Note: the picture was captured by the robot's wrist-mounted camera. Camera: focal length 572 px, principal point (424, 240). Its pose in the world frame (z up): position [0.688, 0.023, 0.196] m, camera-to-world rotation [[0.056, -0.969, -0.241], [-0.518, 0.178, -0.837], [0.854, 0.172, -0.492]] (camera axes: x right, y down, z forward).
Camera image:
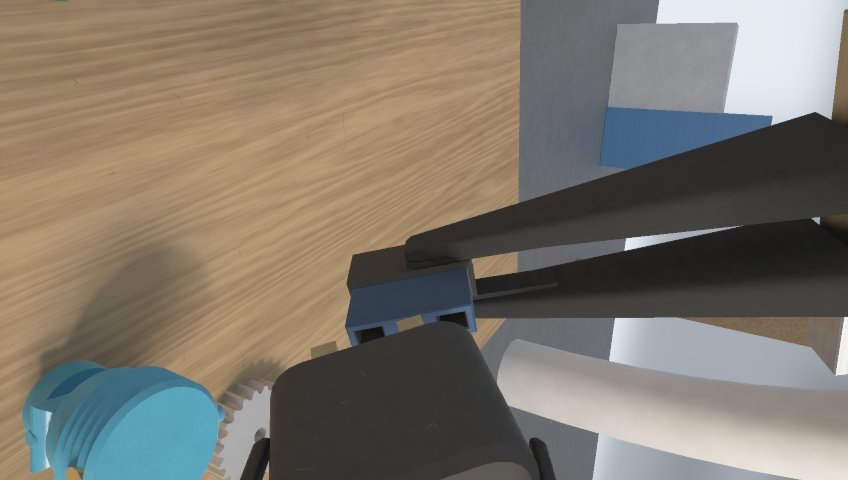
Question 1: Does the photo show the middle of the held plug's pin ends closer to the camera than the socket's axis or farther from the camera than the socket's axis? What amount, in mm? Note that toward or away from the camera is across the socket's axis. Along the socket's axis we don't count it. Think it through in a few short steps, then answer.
Leading end at (367, 336), socket at (411, 329)
Gap along the axis ≈ 5.5 mm
Pushed straight in, it lands at (369, 323)
Its miss has a component of 3.7 px closer to the camera
Scale that way ≈ 3.12 px/mm
Offset = 3.7 / 3.12 = 1.2 mm
=> closer, 1.2 mm
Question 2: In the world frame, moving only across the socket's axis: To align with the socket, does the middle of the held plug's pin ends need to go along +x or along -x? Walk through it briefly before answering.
Move right ≈ 11.0 mm, along [-0.03, -0.54, 0.84]
Move farther from the camera ≈ 1.2 mm, along [-0.97, -0.18, -0.16]
x: 11.0 × -0.03 + 1.2 × -0.97 = -1.5 mm
=> -x
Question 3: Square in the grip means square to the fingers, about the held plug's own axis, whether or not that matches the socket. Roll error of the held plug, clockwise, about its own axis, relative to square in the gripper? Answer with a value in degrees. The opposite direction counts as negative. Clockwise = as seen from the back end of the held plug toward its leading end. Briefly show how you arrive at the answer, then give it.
Across its leading end, its midline runs from (312, 352) to (421, 319)
Square in the fingers, that would run from (310, 343) to (422, 328)
So it's rolled about 12° counterclockwise
=> -12
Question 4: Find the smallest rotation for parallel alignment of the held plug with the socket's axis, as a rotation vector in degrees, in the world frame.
[-12, -3, 0]
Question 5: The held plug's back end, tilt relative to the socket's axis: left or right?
right
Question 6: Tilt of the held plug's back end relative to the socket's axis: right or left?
right
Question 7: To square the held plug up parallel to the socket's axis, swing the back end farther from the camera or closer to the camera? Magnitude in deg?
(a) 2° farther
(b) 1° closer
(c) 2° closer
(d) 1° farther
a
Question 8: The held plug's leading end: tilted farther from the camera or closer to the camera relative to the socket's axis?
farther
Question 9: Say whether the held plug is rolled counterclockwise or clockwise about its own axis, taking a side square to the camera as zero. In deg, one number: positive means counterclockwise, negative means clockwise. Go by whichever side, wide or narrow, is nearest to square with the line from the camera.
3
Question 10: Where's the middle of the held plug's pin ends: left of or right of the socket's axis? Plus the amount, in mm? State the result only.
left, 11.0 mm
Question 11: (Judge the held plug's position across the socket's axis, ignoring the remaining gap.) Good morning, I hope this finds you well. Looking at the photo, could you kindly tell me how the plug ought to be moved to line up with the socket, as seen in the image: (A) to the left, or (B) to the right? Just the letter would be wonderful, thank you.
B
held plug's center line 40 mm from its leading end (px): (396, 459)
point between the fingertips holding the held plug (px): (400, 444)
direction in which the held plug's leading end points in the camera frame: [-0.23, -0.44, 0.87]
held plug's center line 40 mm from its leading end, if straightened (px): (349, 465)
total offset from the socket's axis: 11.1 mm
